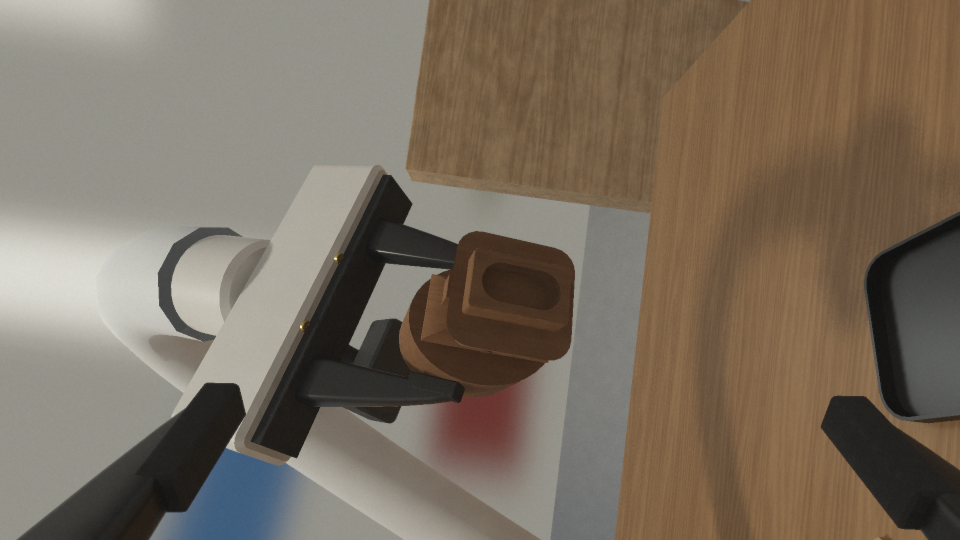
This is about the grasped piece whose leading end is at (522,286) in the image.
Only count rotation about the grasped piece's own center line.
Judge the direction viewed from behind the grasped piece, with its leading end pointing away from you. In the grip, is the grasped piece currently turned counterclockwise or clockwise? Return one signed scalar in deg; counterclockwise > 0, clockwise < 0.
-11.8
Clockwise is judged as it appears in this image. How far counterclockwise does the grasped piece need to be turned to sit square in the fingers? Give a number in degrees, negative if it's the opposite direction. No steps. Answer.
-11.8
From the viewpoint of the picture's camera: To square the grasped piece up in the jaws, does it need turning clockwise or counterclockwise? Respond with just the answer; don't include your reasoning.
clockwise
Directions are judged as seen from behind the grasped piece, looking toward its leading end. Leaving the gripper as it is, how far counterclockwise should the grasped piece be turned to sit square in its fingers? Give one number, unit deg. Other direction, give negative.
11.8
